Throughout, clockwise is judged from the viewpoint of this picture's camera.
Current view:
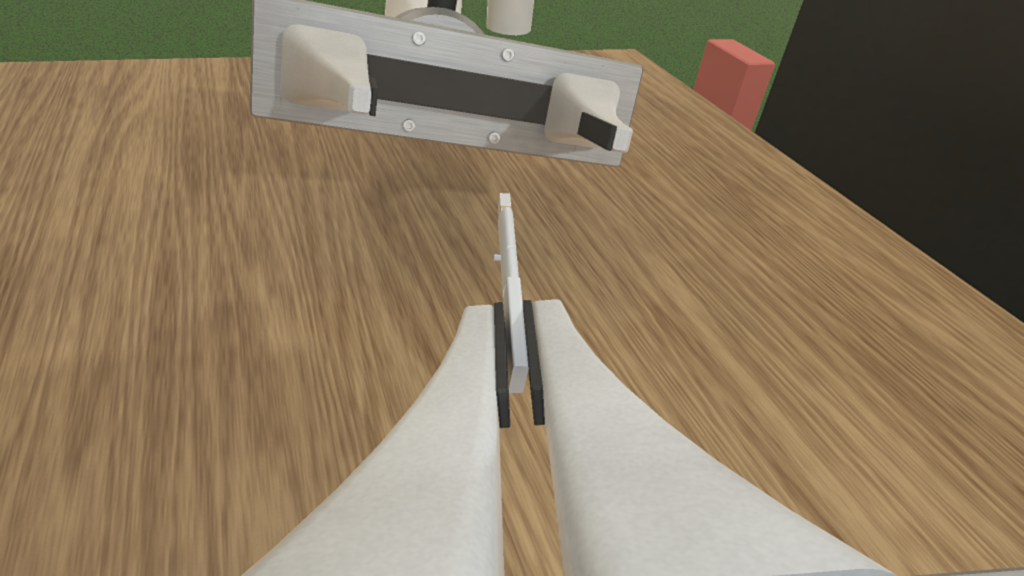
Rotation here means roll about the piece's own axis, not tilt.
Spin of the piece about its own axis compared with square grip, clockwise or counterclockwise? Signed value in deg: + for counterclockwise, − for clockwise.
-9.5

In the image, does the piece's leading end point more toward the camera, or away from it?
away
